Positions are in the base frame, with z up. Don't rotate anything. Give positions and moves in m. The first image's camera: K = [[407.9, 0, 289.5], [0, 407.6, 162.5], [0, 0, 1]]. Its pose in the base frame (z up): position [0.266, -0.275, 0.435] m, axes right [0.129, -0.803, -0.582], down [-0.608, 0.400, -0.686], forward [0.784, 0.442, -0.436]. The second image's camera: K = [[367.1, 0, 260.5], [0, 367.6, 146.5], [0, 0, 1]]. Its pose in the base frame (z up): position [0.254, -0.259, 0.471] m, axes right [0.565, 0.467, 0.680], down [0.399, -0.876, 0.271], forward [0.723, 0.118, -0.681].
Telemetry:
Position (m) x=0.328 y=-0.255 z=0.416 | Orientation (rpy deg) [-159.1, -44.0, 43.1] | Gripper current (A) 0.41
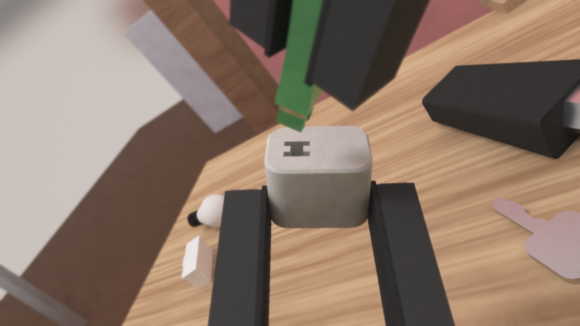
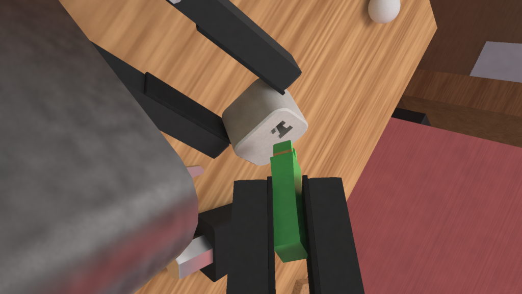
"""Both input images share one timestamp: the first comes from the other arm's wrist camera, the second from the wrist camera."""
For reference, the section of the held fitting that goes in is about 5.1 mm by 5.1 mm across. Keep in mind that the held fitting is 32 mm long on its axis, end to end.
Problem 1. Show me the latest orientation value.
[-159.1, -44.0, 43.1]
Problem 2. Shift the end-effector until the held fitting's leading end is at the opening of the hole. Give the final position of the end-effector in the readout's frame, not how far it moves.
x=0.332 y=-0.250 z=0.408
